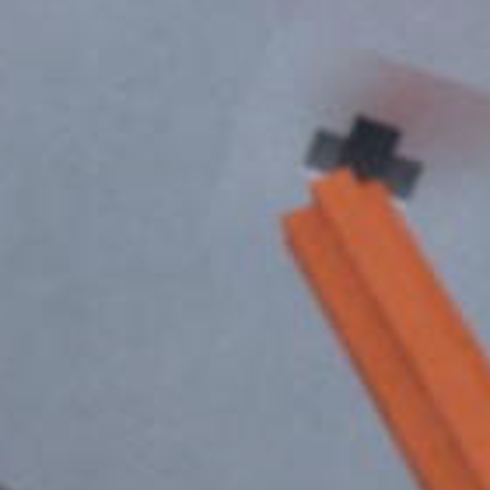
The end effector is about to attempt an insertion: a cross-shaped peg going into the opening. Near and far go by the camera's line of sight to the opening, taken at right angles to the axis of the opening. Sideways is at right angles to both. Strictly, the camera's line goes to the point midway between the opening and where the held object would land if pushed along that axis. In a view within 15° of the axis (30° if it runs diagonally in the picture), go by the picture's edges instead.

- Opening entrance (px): (363, 167)
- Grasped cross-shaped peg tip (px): (331, 211)
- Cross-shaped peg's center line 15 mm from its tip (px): (403, 335)
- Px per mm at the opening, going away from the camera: 10.1
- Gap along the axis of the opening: 6 mm
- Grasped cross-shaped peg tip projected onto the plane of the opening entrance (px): (346, 173)

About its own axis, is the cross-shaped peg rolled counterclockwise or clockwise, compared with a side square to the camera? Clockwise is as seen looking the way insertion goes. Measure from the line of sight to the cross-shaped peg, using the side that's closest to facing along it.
Clockwise

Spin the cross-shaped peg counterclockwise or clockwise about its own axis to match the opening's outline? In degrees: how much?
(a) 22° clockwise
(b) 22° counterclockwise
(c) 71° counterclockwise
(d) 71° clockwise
a

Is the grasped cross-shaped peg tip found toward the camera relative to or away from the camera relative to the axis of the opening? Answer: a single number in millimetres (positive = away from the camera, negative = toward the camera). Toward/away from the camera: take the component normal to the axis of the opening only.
1

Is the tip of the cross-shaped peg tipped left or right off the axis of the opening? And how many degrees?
Left, 34°
